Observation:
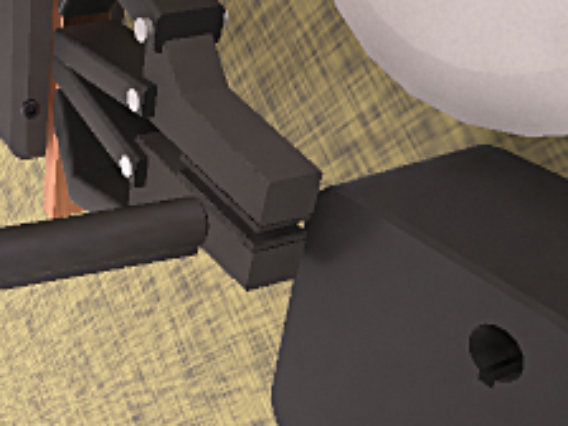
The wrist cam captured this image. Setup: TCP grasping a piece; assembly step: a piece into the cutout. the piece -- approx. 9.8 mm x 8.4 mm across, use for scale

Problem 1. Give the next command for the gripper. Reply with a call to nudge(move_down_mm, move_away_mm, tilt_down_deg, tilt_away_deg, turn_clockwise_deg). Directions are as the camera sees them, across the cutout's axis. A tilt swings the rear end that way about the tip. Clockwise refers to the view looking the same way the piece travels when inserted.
nudge(33.5, -20.9, 6, -6, 12)

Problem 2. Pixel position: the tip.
[197, 220]

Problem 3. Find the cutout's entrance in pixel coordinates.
[495, 353]

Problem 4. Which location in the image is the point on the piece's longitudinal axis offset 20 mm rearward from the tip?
[84, 240]

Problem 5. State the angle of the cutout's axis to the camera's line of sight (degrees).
44

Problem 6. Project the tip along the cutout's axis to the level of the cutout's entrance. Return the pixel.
[319, 187]

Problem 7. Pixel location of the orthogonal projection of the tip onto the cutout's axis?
[362, 407]

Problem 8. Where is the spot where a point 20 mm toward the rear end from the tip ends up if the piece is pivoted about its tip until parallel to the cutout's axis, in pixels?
[92, 249]
